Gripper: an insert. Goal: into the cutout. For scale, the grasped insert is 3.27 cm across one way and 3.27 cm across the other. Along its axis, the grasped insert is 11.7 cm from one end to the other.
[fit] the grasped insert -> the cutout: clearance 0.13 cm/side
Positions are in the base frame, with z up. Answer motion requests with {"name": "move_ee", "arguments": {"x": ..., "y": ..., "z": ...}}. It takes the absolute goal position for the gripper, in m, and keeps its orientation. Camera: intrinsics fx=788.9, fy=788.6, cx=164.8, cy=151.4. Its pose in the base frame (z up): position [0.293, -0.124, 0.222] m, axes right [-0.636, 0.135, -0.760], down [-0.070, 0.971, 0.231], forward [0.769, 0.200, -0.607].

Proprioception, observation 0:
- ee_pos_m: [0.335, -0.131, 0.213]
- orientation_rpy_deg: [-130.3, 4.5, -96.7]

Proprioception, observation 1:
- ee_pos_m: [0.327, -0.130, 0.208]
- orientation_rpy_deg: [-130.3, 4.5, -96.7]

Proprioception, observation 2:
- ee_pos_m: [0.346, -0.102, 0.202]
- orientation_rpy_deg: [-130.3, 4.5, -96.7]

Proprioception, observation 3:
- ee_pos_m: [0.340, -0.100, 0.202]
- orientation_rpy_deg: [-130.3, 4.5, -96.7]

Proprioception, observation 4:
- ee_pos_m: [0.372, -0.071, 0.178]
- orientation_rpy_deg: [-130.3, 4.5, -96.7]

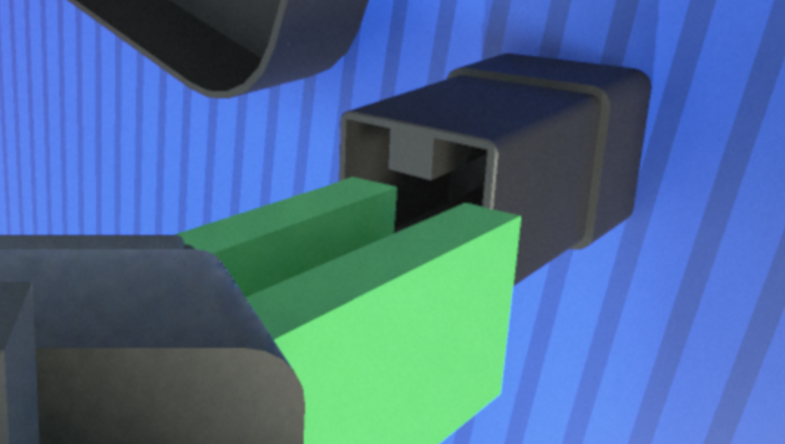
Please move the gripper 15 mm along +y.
{"name": "move_ee", "arguments": {"x": 0.372, "y": -0.056, "z": 0.178}}
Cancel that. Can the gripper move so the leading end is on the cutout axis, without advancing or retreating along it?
{"name": "move_ee", "arguments": {"x": 0.393, "y": -0.074, "z": 0.178}}
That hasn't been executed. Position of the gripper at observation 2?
[0.346, -0.102, 0.202]
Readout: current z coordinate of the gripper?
0.178 m
